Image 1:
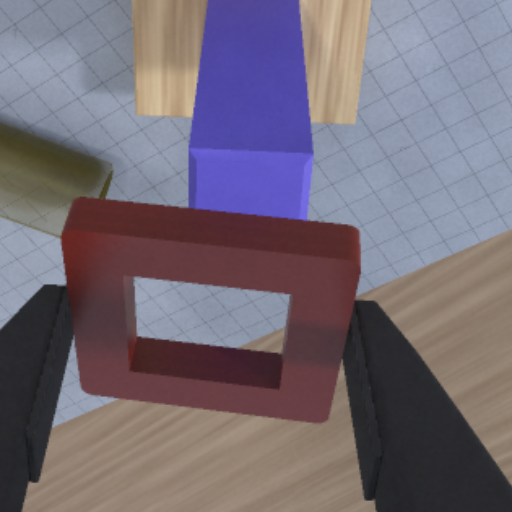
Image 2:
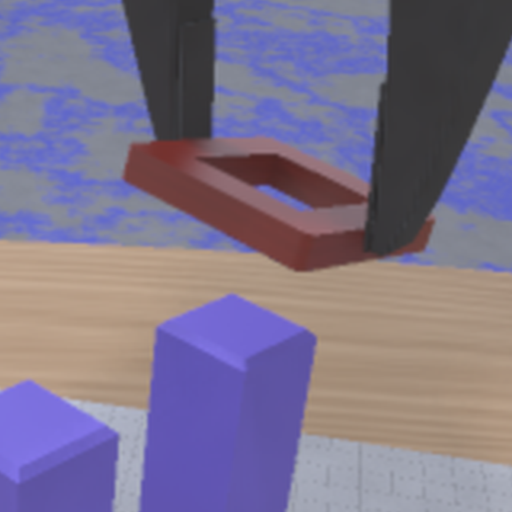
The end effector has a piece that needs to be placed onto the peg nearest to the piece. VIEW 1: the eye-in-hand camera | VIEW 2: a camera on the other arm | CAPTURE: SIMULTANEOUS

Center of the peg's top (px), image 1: [248, 205]
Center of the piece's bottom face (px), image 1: [210, 299]
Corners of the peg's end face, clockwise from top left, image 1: [196, 160], [304, 165], [296, 248], [195, 243]
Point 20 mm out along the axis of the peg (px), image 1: [246, 296]
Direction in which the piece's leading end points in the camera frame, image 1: [0.13, -0.65, 0.75]
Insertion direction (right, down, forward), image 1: [0.06, -0.53, 0.85]
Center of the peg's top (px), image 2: [238, 324]
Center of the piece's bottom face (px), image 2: [277, 214]
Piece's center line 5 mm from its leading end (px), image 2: [285, 184]
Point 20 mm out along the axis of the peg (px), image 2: [252, 211]
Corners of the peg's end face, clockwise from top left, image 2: [168, 319], [232, 293], [307, 329], [245, 358]
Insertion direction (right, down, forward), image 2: [-0.06, 0.81, 0.58]
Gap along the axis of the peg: 21.1 mm
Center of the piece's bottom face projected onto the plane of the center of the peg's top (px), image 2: [260, 335]
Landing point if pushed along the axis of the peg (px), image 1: [217, 203]

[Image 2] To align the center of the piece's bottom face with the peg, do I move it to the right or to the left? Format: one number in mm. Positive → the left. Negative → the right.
3.8

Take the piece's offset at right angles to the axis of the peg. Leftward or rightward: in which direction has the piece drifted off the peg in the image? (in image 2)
Rightward

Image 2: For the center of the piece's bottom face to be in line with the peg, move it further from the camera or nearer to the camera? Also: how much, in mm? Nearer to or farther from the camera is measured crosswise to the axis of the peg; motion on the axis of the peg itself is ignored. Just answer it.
Further, 2.9 mm

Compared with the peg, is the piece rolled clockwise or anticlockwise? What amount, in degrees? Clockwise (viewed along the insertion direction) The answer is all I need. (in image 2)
Clockwise, 1 deg

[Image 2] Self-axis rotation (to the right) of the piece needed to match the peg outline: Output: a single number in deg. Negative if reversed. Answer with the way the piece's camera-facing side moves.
1

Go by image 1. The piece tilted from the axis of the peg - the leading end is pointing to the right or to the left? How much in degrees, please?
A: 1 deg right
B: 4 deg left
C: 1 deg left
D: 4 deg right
D

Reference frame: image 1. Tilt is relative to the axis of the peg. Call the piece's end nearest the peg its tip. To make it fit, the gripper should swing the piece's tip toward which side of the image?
Left
